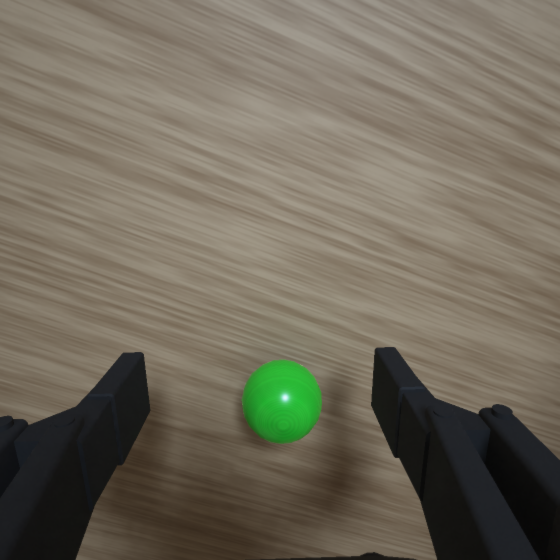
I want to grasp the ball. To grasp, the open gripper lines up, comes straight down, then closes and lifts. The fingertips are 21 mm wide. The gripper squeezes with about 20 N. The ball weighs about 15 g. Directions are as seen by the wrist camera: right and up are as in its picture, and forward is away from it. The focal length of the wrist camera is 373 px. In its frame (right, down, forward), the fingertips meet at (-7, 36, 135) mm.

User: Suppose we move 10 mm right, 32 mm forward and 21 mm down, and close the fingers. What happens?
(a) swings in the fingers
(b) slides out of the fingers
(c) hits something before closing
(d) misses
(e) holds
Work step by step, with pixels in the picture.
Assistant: Open fingertips: (195, 410) and (376, 406)
Their height above the table: 22 mm
Way in: clear.
The fingers overlap it by 15 mm from their tips.
Width at the pads: 34 mm
Once gripped, the pads press on it about 10° from head-on.
Weight: about 15 g
Center of mass: (281, 400), 2 mm horizontally from the middle of where it's gripped
The pads can hold that.
Answer: e

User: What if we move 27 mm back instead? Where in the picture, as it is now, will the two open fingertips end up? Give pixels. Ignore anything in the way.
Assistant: (113, 408) and (395, 402)

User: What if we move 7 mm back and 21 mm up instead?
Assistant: (140, 326) and (377, 321)
